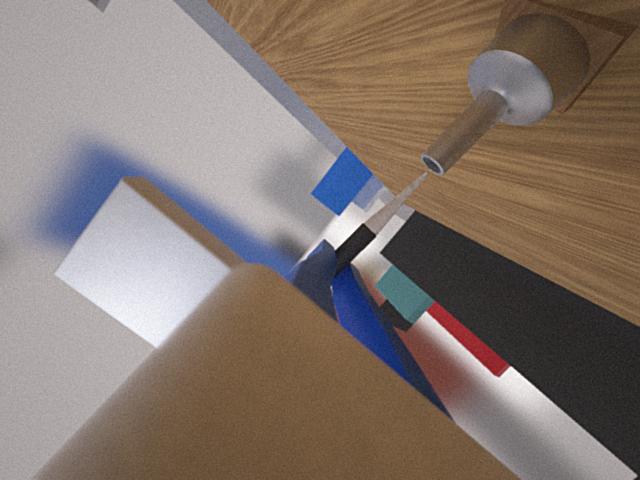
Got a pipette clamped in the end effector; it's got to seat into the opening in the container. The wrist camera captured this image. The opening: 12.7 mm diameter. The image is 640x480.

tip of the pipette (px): (426, 173)
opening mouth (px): (431, 165)
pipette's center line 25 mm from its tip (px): (393, 206)
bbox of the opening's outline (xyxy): [422, 157, 440, 173]
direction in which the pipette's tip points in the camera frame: [0.68, -0.70, -0.19]
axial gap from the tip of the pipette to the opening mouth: 0.006 m
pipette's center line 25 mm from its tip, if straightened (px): (393, 206)
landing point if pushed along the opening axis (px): (435, 164)
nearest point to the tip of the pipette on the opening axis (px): (423, 173)

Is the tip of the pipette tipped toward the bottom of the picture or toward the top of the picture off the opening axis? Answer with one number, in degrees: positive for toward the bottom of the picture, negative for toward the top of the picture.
0

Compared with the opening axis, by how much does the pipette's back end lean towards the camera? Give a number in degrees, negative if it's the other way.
-1

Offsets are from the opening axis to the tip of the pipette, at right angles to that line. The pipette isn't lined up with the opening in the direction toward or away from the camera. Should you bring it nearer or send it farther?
Farther

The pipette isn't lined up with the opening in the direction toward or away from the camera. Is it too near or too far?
Too near
